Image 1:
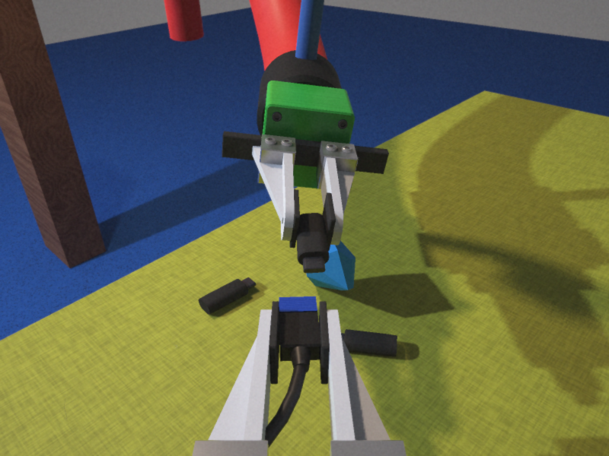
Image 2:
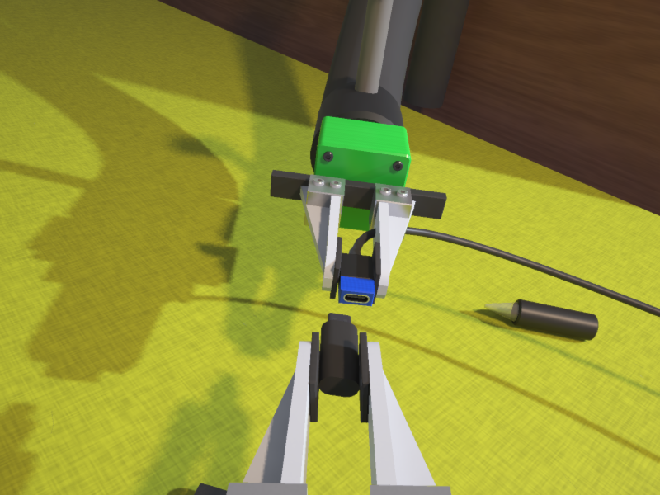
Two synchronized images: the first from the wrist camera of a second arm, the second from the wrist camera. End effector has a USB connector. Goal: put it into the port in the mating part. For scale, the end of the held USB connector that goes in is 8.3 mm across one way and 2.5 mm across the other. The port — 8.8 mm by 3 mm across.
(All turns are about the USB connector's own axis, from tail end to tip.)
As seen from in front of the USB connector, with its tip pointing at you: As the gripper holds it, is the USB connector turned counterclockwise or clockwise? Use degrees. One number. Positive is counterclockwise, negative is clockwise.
+10.8

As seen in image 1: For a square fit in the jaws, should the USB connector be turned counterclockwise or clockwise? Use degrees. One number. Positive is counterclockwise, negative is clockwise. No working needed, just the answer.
-10.8

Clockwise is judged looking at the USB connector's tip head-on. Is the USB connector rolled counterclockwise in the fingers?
Yes

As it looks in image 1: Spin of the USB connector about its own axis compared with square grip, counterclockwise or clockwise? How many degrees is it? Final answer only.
Counterclockwise, 10.8 degrees
